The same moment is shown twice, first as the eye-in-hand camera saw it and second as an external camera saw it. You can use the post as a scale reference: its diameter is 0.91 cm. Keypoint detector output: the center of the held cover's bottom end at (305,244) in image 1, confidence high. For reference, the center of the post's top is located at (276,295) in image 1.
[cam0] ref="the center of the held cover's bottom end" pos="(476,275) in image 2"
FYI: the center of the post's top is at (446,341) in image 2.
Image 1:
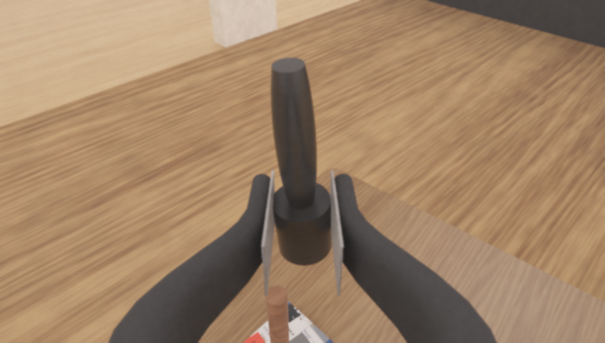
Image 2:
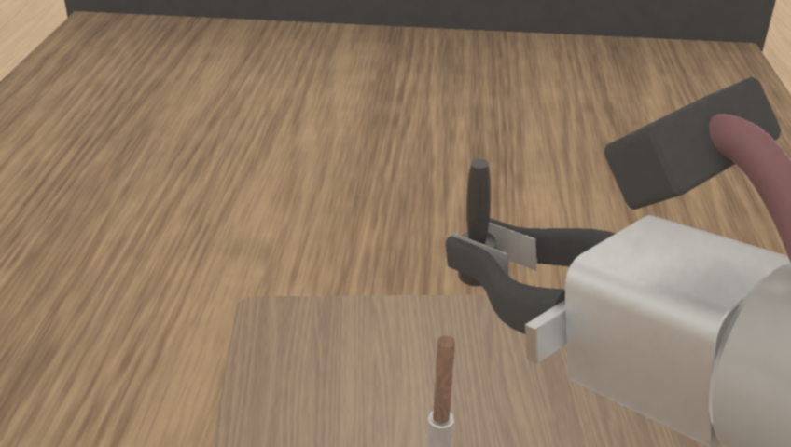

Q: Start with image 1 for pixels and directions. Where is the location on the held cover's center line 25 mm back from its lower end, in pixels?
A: (300,189)
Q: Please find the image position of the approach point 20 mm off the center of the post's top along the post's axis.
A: (274,265)
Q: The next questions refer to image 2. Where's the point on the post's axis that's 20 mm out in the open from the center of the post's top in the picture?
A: (448,310)
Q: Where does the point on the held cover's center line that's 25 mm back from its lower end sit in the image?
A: (477,233)
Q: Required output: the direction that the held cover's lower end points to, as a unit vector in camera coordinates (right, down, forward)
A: [0.03, 0.81, 0.59]
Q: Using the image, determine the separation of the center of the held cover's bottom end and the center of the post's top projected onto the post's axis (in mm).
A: 40
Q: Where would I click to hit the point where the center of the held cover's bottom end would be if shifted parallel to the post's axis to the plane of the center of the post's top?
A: (470,337)
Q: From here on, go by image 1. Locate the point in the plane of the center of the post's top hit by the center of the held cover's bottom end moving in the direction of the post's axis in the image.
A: (304,308)
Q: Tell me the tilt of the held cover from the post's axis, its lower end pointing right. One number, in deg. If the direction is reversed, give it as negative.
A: 4
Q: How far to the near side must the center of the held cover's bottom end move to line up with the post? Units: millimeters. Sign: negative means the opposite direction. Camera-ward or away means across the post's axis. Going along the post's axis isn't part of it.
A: -7
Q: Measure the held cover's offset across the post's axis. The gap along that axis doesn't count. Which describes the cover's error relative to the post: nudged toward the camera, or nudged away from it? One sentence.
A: It's nudged toward the camera.
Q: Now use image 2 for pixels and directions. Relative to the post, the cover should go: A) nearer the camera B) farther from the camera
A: A
